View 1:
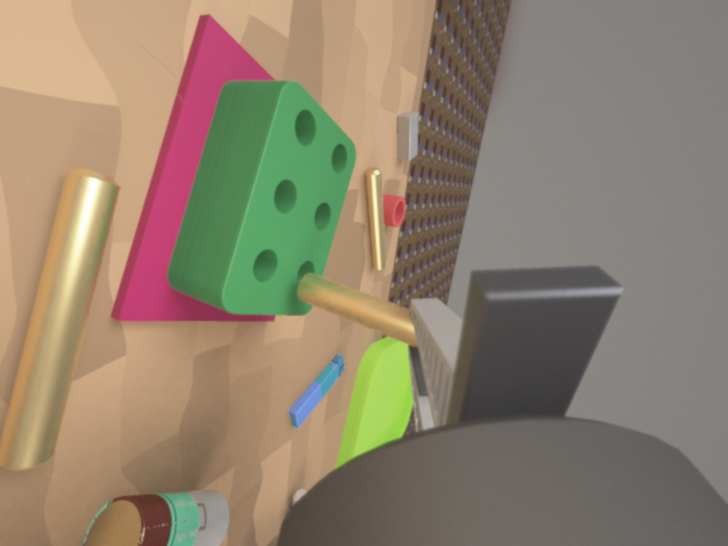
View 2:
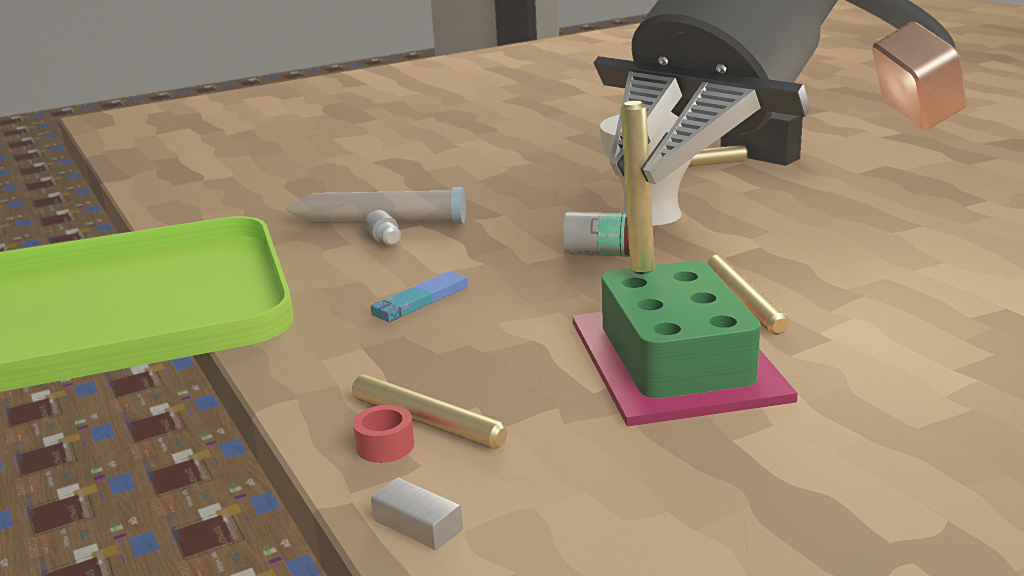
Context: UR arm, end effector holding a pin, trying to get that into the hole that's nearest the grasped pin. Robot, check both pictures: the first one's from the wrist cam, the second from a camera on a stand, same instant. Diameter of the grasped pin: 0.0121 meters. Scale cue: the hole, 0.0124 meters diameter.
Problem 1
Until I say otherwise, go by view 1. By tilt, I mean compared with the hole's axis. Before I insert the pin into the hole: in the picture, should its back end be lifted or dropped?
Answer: Lifted

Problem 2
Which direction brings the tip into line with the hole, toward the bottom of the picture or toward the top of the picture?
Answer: up

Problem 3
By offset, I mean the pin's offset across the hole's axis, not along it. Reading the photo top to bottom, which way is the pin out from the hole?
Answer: Toward the bottom

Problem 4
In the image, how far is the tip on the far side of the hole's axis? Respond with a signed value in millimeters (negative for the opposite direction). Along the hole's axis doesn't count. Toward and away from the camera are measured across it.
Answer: -5

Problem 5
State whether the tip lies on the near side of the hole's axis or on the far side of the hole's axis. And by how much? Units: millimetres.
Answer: near side, 5 mm

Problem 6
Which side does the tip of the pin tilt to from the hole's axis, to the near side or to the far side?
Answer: near side

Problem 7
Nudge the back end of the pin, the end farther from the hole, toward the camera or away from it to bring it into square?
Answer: Toward the camera

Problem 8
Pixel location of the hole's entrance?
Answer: (306, 274)

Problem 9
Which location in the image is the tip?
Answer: (302, 285)

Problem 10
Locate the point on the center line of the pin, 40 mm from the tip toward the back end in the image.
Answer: (389, 318)

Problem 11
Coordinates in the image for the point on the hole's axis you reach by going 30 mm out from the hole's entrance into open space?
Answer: (366, 293)

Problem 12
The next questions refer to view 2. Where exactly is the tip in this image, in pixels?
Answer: (642, 271)

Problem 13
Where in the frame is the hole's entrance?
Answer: (634, 282)

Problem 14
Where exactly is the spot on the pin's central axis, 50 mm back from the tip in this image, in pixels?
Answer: (637, 174)

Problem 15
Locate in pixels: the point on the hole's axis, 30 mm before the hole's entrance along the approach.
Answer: (634, 226)

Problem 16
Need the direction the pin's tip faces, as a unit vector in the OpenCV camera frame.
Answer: [0.10, 0.92, 0.37]

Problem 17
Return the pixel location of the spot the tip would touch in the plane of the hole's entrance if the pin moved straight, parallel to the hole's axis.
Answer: (642, 277)

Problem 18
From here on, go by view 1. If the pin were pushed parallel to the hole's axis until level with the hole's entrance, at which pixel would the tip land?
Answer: (295, 283)

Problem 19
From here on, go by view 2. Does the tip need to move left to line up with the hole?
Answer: yes

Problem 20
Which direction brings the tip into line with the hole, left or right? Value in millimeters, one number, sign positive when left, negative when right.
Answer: +4

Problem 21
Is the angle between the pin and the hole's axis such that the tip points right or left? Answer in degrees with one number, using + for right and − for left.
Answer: +3

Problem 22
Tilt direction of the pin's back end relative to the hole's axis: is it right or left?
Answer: left
